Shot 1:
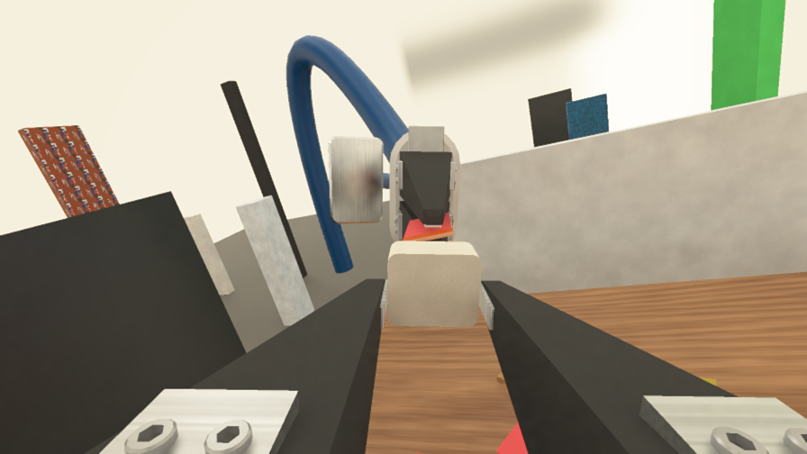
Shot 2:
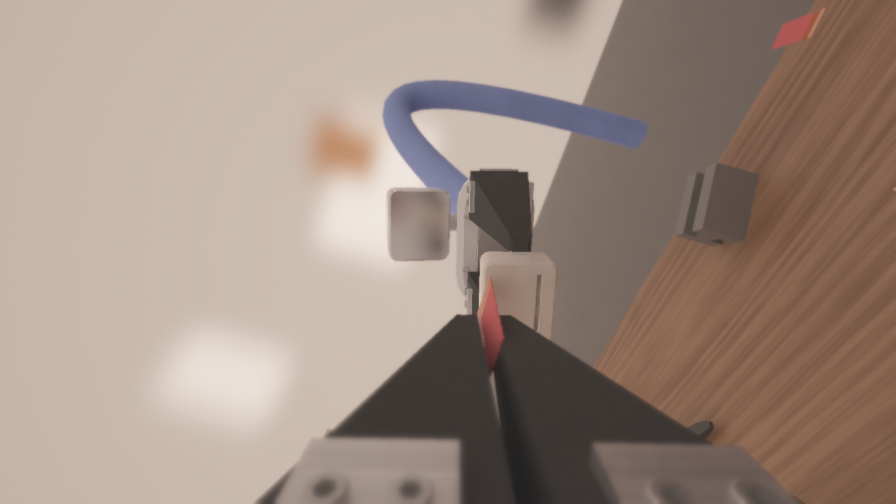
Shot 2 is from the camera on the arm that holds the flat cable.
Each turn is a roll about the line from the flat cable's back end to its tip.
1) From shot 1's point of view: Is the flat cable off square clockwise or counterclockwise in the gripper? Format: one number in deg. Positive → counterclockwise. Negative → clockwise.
14
